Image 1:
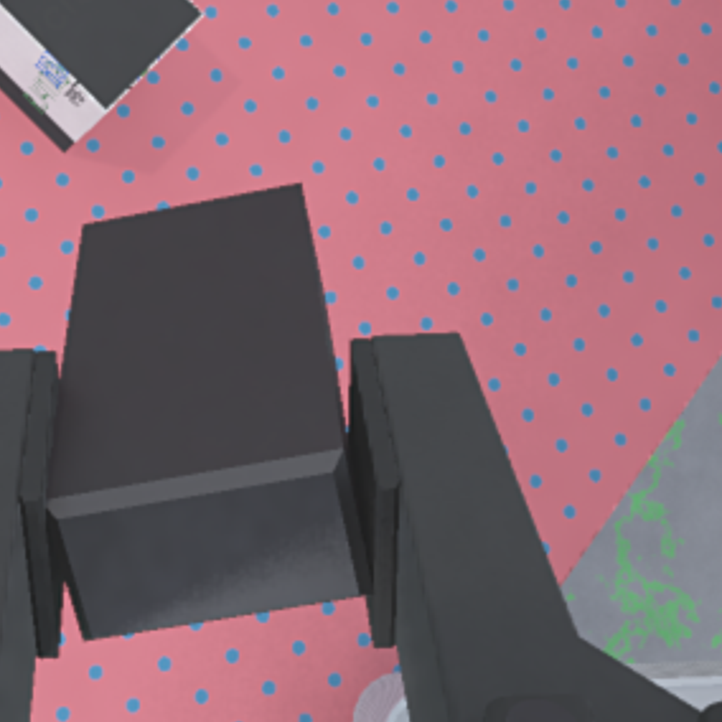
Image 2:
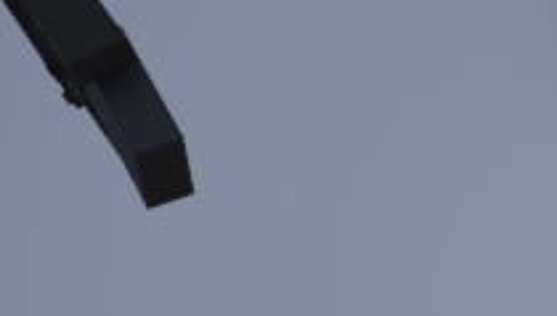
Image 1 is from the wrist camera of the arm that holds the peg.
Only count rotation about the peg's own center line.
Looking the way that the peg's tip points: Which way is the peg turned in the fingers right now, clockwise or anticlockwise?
Anticlockwise
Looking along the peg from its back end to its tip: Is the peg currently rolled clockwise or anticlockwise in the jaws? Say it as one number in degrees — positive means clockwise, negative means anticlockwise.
-10
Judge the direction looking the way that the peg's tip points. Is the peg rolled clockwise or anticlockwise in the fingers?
Anticlockwise
